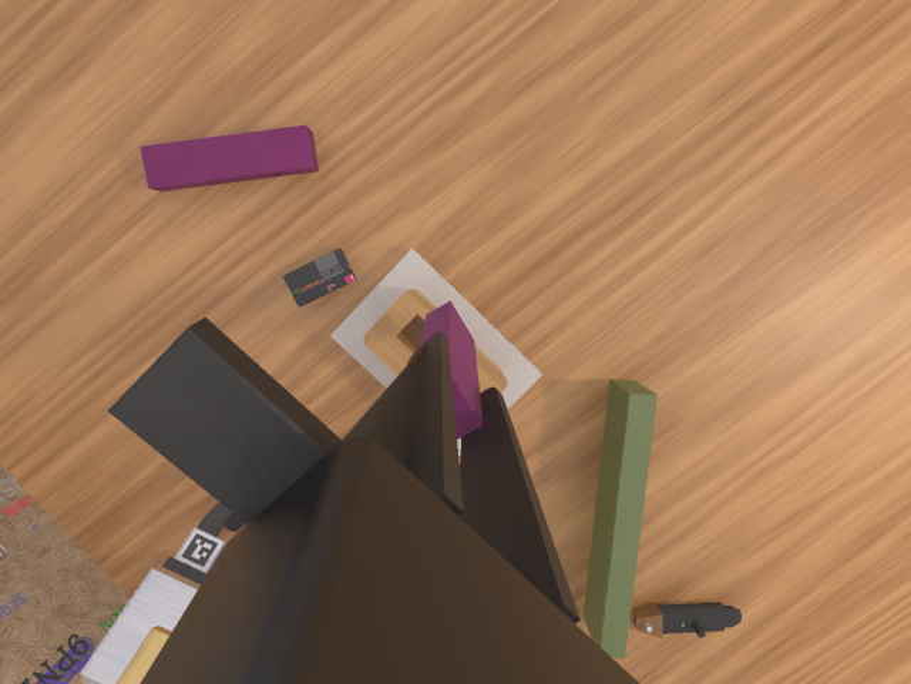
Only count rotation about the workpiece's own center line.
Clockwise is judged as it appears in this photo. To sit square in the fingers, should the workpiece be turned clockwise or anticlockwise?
anticlockwise
